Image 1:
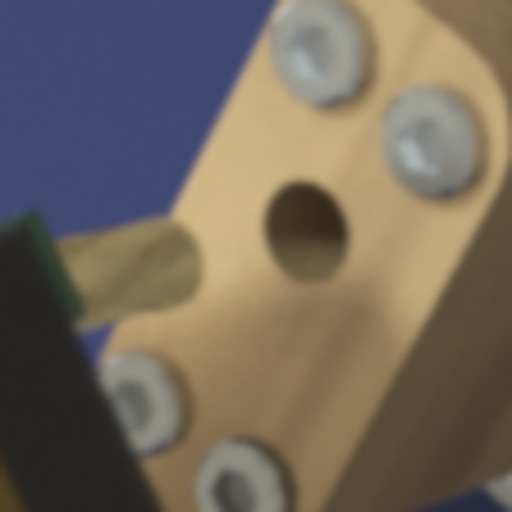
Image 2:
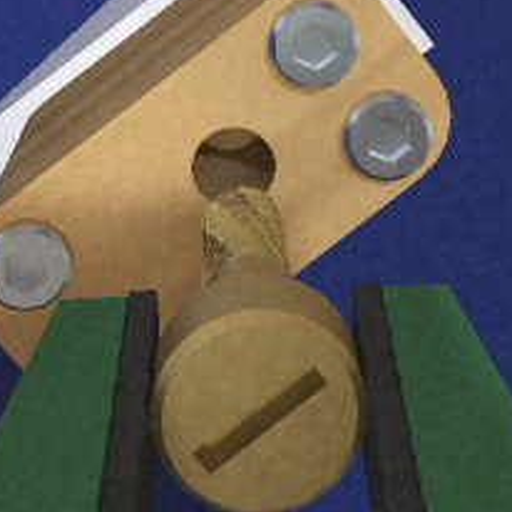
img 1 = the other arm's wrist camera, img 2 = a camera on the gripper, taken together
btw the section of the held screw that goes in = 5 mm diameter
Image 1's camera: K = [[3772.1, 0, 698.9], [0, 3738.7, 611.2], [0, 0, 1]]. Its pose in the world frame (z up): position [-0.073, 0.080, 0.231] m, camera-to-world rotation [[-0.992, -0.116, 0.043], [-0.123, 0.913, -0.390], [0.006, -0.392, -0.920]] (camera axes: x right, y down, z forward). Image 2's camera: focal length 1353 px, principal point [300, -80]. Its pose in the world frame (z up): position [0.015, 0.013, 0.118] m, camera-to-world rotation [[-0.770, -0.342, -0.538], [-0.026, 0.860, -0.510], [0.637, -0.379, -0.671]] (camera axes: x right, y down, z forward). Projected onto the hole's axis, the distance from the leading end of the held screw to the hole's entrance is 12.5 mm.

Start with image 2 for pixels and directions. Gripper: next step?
It's lined up and straight, so slide it straight in.
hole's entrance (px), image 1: [306, 232]
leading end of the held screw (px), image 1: [170, 262]
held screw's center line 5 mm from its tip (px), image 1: [111, 276]
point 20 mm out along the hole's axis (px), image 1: [80, 289]
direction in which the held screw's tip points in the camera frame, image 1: [0.51, -0.23, 0.83]
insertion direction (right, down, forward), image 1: [0.50, -0.24, 0.83]
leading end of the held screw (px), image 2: [242, 223]
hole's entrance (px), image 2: [233, 167]
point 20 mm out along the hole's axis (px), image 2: [243, 271]
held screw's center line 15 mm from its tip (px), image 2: [250, 318]
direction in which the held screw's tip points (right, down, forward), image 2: [-0.07, -0.10, 0.99]
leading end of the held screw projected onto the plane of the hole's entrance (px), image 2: [236, 164]
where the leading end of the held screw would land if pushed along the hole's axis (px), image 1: [307, 227]
